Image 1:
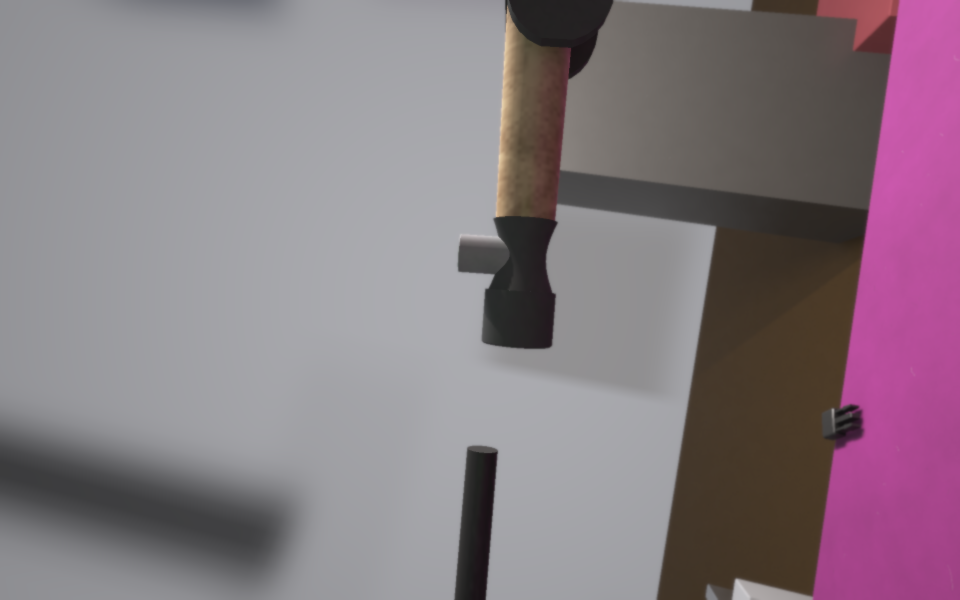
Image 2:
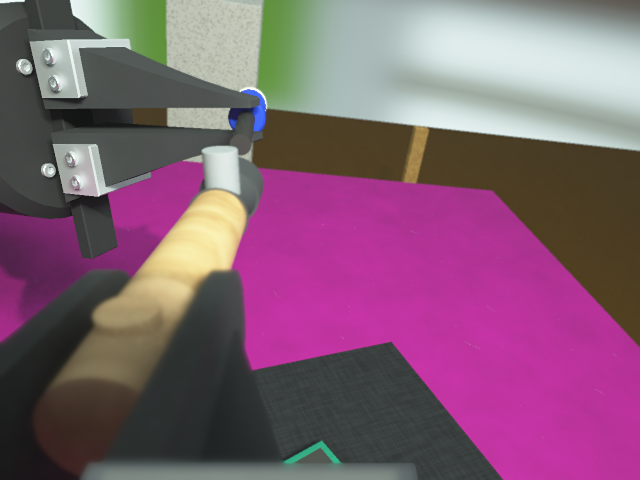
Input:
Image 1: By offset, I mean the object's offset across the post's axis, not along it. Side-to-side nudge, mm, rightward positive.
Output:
-4 mm

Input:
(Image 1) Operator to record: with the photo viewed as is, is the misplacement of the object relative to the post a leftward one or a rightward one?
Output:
Rightward

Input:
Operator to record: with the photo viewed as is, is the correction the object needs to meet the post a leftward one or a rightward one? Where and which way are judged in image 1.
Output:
Leftward

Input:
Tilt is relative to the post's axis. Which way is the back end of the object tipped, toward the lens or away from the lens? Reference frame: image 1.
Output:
Toward the lens

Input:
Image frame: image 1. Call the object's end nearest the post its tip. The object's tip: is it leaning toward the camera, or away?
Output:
away
